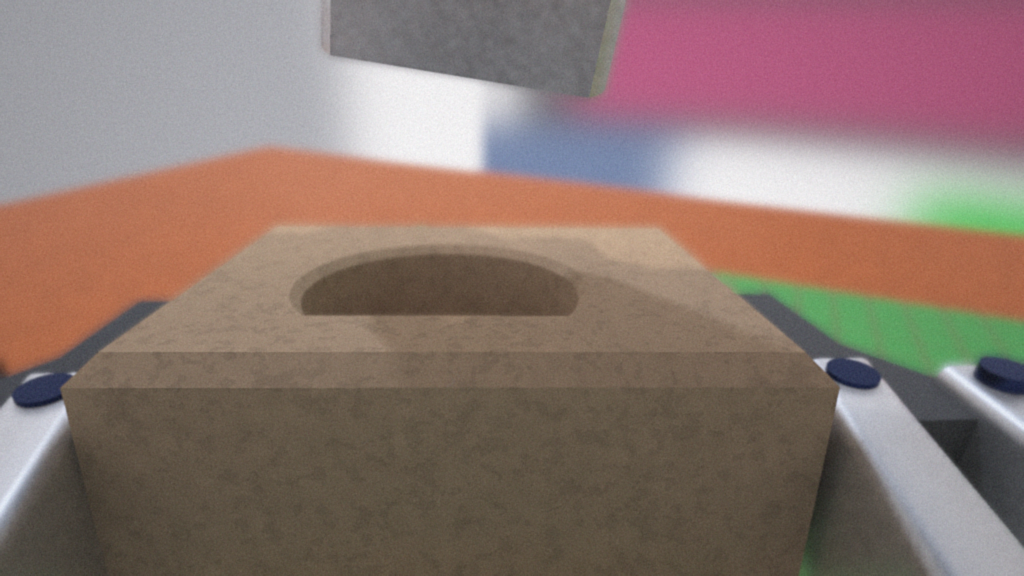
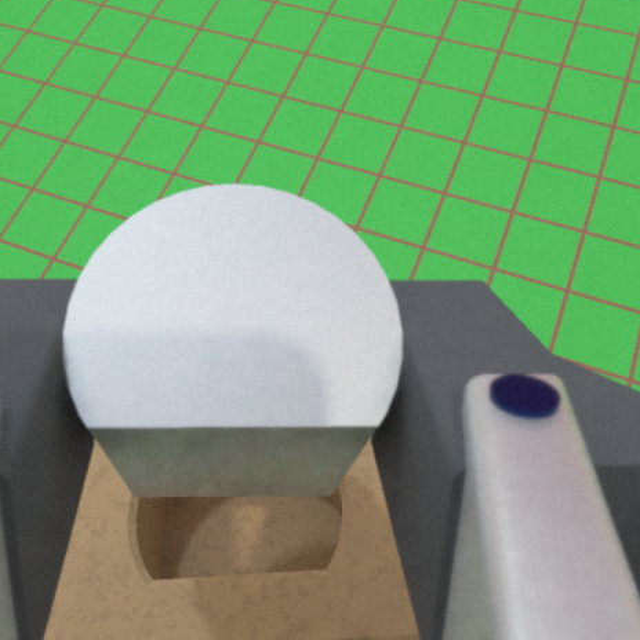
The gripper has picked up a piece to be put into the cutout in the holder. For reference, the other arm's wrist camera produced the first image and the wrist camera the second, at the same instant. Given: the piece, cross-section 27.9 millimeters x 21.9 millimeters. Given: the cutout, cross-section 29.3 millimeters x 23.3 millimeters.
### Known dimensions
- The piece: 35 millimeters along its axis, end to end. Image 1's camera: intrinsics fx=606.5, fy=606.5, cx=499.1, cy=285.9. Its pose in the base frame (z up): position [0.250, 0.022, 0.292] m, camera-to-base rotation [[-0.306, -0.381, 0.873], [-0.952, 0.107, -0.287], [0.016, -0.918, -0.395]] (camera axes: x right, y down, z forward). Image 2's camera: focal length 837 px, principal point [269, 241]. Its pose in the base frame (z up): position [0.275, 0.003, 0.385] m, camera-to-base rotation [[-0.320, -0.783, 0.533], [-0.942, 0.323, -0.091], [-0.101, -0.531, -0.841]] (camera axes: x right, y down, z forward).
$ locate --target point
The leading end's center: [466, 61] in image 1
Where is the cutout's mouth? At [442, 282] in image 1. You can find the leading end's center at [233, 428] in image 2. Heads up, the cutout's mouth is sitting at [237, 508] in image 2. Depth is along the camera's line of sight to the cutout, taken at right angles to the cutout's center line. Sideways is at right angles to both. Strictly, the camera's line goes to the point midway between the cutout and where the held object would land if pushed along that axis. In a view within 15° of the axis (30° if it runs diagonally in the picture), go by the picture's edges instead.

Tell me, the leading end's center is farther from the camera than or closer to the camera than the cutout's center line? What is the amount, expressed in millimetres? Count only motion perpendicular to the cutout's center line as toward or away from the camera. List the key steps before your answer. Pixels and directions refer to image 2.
Image 2: leading end at [233, 428], cutout at [237, 508]
Image 1: leading end at [466, 61], cutout at [442, 282]
Let g be the gap along the axis, d the offset away from image 2's camera, and s the offset to the right in image 2
s ≈ 3.2 mm
In image 2 it looks 8.7 mm out along the axis: 0.35 g + 0.94 d - 0.03 s = 8.7
In image 1 it looks 21.8 mm out along the axis: 0.95 g + 0.31 d + 0.08 s = 21.8
Solving: g = 22.3 mm, d = 1.0 mm
Answer: Farther, 1.0 mm
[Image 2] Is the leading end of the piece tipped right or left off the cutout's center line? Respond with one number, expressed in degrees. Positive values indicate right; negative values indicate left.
-4
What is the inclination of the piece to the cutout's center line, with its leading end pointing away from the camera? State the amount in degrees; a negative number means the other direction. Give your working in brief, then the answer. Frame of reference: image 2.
Leading end at [233, 428]
30 mm back along its center line: [234, 349]
If it were straight, that would be at [187, 292]
The difference has a component of 64.1 px closer to the camera
At about 9.39 px/mm, that's 64.1 / 9.39 = 6.8 mm
Its back end leans asin(6.8 / 30) = 13° that way, so its leading end points farther from the camera
Answer: 13
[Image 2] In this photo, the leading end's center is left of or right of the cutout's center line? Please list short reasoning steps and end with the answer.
Leading end at [233, 428], cutout at [237, 508]
Gap along the axis ≈ 22.3 mm
Pushed straight in, it lands at [256, 493]
Its miss has a component of 22.9 px right
Scale that way ≈ 7.17 px/mm
Offset = 22.9 / 7.17 = 3.2 mm
Answer: Right
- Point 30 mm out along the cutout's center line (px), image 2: [200, 418]
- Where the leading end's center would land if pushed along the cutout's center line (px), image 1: [467, 276]
